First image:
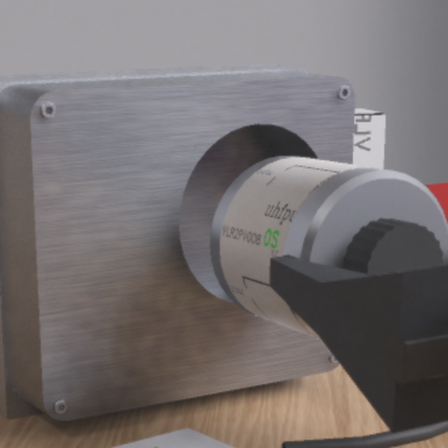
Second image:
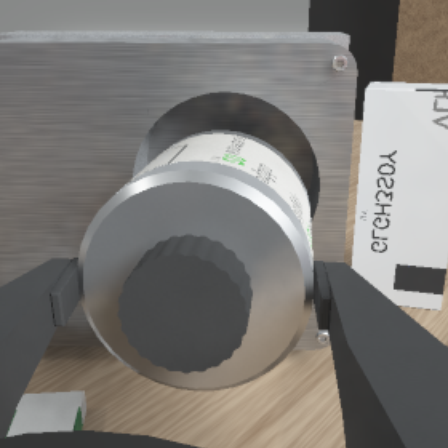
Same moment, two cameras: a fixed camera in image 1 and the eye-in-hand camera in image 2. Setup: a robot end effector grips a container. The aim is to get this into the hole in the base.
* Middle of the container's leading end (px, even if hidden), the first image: [278, 237]
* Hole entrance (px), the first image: [256, 215]
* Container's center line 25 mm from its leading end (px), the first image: [319, 248]
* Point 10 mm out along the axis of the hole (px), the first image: [273, 220]
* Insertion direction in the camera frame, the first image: [-0.50, -0.28, 0.82]
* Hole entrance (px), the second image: [226, 188]
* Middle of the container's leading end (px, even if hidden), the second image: [223, 216]
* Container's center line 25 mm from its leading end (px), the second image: [212, 243]
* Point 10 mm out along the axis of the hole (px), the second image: [224, 197]
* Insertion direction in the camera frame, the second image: [0.03, -0.39, 0.92]
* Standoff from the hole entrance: 0.0132 m
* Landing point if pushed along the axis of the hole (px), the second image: [225, 203]
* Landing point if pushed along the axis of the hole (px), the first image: [256, 231]
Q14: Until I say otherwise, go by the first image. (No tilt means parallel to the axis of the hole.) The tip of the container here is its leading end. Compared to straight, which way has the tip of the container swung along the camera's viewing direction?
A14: Away from the camera
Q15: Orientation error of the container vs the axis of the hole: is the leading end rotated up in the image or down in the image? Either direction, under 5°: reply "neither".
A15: neither
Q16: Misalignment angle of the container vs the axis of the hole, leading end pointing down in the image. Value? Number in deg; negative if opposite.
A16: 1
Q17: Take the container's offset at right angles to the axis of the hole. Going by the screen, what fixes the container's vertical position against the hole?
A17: Bring it higher
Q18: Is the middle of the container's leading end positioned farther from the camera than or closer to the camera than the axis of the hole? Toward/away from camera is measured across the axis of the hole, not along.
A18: Farther
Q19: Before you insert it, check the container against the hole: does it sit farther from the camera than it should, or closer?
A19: Farther
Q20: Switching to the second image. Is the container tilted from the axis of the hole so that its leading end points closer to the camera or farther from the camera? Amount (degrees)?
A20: 1° farther
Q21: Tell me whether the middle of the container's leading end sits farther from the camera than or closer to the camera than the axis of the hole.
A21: Farther
